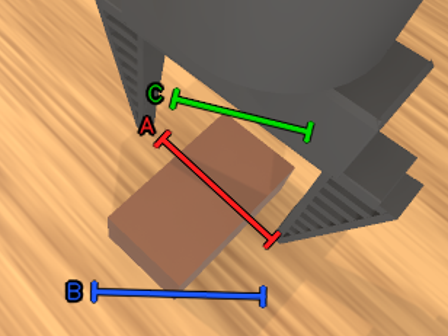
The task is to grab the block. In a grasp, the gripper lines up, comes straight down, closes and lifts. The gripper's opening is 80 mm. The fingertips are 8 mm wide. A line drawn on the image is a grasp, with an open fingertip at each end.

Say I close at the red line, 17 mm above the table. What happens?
It's held firmly, and lifts cleanly.
